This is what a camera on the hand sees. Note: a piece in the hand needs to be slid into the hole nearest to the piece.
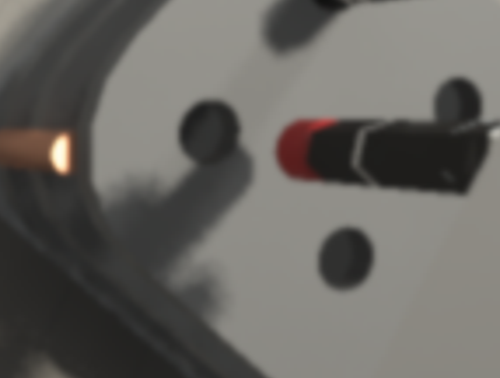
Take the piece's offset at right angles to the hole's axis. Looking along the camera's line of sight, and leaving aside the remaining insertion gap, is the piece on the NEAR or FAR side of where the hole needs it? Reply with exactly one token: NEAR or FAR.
FAR
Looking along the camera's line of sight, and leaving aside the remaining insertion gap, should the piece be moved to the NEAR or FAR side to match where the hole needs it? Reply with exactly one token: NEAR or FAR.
NEAR
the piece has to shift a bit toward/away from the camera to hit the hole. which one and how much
toward, 5.5 mm
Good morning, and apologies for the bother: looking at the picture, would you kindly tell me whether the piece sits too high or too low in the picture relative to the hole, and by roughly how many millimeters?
Too low, by 1.7 mm
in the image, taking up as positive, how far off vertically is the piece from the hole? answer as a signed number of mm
-1.7 mm
